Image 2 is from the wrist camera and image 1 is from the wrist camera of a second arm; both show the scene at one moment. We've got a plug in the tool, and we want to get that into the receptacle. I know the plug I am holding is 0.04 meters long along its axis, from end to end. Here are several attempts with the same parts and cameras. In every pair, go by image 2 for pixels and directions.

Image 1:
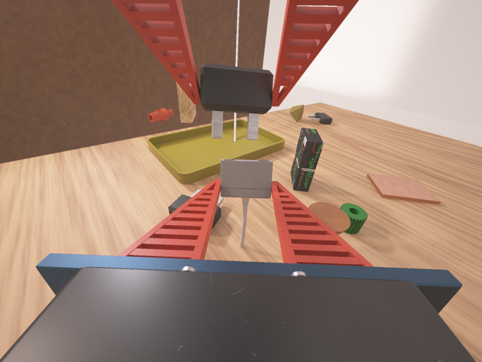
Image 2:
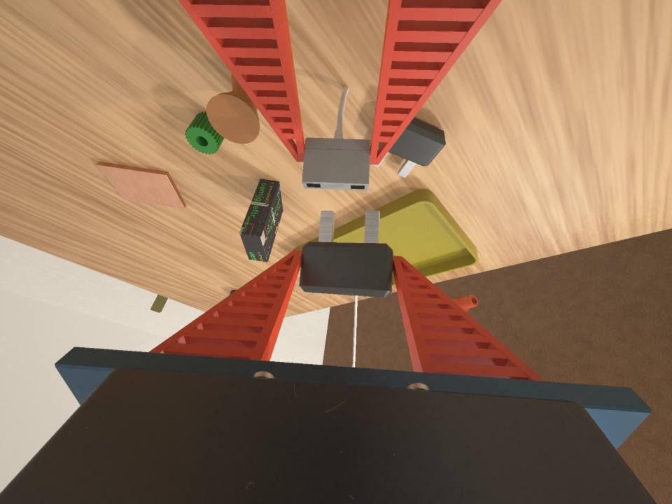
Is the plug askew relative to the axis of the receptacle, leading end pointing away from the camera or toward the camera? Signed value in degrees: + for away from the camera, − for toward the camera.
0
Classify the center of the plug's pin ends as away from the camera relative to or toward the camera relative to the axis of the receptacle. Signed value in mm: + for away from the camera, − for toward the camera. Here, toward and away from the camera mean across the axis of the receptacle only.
-1.6

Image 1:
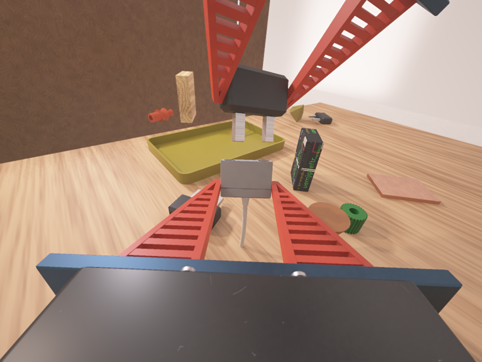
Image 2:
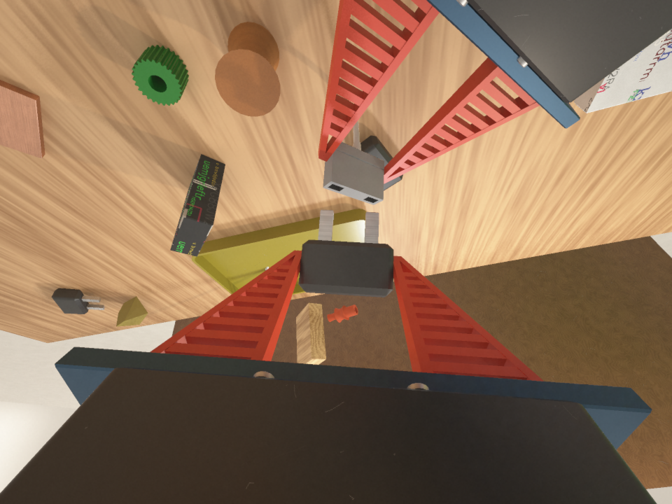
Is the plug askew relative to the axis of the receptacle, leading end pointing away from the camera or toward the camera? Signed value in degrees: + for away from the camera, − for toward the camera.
0
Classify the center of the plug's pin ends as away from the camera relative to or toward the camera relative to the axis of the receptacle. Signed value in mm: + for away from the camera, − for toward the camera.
-4.2

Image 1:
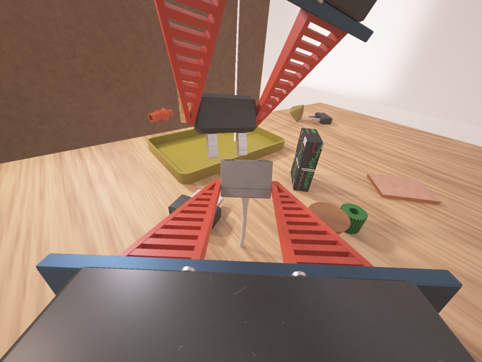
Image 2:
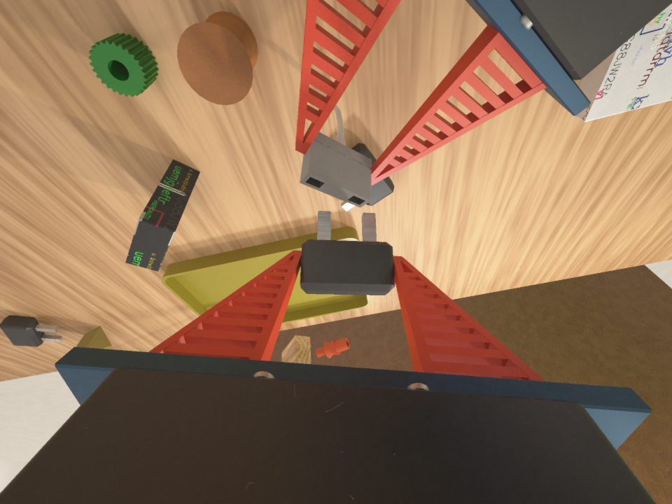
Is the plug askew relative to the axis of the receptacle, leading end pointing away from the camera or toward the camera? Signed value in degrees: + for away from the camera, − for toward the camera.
-2
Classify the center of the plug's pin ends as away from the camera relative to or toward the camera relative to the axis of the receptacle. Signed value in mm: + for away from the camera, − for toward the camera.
16.4

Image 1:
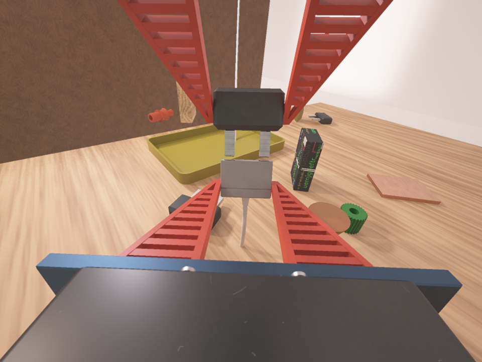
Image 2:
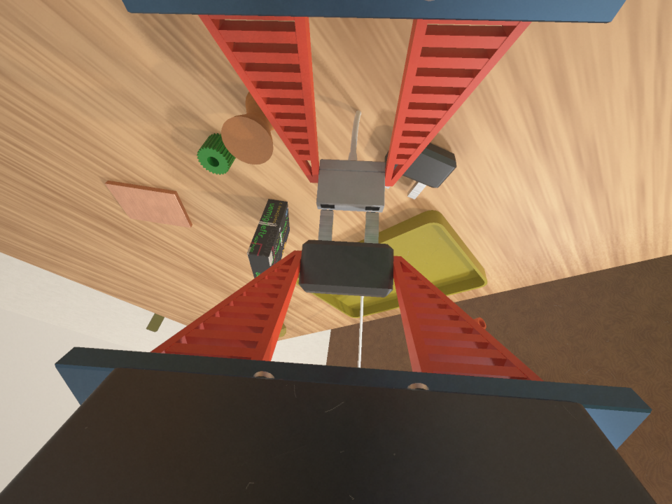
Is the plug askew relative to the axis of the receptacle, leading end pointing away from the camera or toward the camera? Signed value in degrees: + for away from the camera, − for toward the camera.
0
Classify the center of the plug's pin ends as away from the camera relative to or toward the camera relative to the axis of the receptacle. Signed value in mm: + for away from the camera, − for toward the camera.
0.0

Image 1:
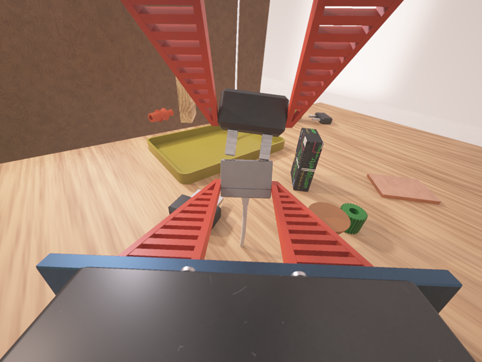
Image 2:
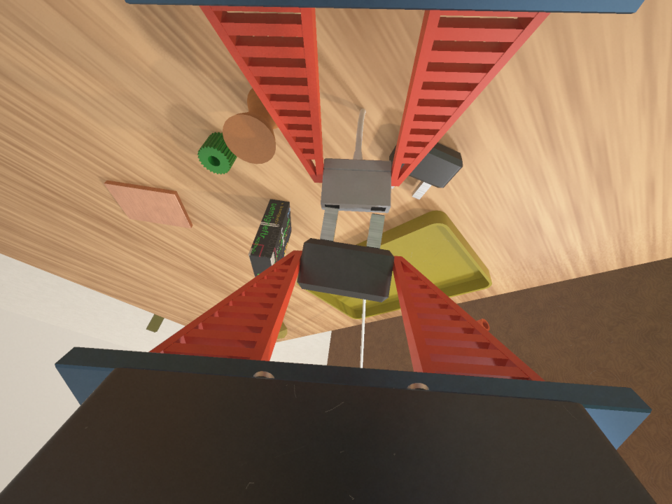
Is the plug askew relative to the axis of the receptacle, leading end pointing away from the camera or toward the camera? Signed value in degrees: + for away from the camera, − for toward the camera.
-9
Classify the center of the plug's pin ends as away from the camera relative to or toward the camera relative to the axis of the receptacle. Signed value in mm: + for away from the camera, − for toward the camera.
-0.1

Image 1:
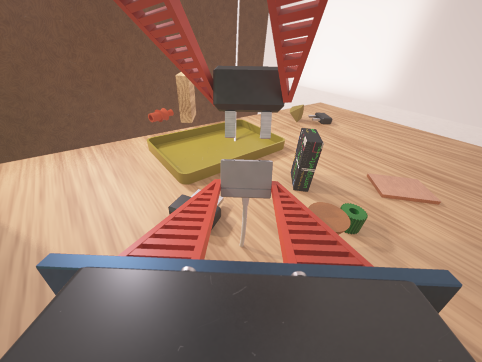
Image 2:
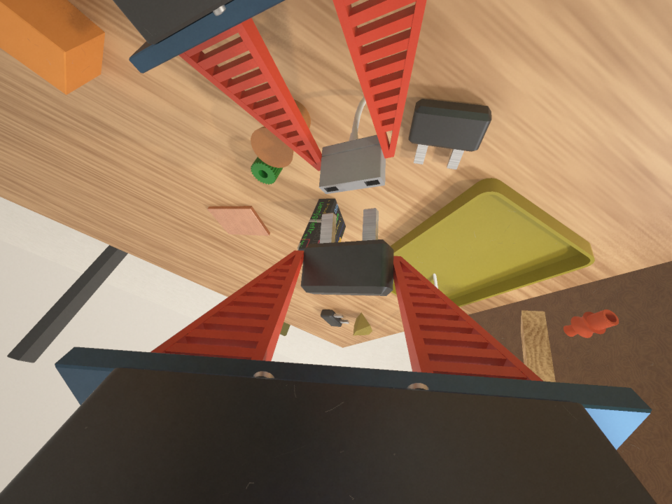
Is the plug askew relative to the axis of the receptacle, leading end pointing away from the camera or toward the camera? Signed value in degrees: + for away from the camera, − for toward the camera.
0
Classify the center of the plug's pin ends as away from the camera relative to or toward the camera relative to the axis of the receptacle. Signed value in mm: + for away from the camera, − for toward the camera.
0.0
